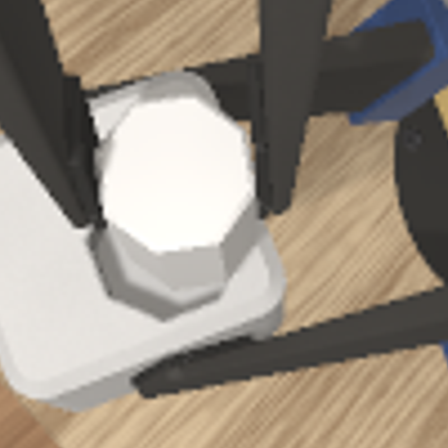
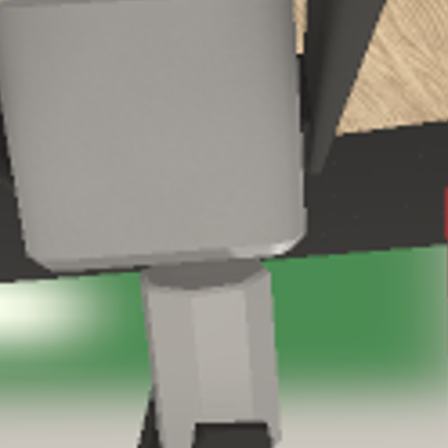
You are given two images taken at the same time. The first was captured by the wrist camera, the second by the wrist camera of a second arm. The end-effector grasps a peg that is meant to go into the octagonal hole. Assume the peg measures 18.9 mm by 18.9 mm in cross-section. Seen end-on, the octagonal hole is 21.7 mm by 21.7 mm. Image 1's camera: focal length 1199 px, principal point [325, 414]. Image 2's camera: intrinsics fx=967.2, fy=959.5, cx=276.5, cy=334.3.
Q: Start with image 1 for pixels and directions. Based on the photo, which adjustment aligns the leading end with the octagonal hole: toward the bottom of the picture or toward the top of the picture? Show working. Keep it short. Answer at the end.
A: Leading end at [190, 224], octagonal hole at [165, 241]
Gap along the axis ≈ 4.2 mm
Pushed straight in, it lands at [192, 230]
Its miss has a component of 11.6 px toward the top of the picture
Scale that way ≈ 6.59 px/mm
Offset = 11.6 / 6.59 = 1.8 mm
Answer: down
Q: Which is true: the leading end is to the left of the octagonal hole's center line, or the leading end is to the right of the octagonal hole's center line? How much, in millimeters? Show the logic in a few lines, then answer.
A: Leading end at [190, 224], octagonal hole at [165, 241]
Gap along the axis ≈ 4.2 mm
Pushed straight in, it lands at [192, 230]
Its miss has a component of 27.7 px to the right
Scale that way ≈ 6.68 px/mm
Offset = 27.7 / 6.68 = 4.1 mm
Answer: right, 4.1 mm
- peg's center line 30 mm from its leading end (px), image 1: [175, 172]
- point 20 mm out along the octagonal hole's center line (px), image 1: [151, 212]
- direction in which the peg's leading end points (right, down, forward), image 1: [-0.05, 0.06, 1.00]
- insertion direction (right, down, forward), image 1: [-0.04, 0.05, 1.00]
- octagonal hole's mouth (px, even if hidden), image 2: [202, 234]
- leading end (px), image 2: [203, 269]
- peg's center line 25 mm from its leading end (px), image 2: [217, 413]
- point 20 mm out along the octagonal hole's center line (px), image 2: [212, 351]
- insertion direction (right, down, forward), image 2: [-0.06, -0.92, -0.39]
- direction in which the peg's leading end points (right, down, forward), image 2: [-0.06, -0.92, -0.39]
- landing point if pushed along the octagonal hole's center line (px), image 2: [201, 243]
